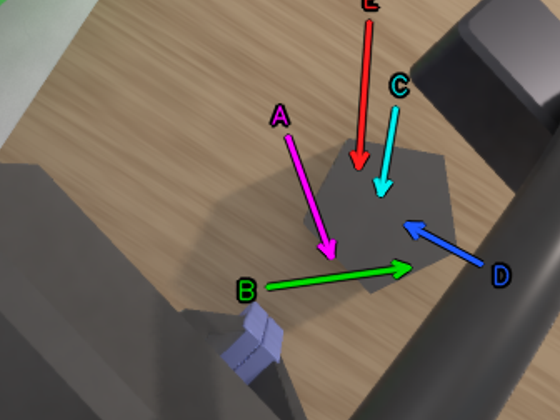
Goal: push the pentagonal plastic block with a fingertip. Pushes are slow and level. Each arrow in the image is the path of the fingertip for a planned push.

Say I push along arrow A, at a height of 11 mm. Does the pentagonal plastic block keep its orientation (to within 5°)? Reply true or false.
false

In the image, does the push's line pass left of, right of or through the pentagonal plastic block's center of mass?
Left of it

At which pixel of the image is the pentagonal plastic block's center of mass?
[380, 210]

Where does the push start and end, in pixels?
From [288, 137] to [331, 256]
